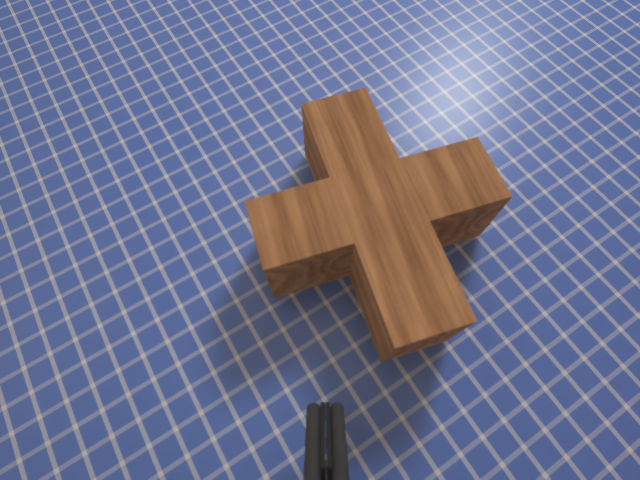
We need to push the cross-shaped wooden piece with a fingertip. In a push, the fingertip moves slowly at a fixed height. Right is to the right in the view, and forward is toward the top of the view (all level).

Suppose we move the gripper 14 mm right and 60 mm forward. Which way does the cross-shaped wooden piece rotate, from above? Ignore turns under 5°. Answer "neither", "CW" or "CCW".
neither
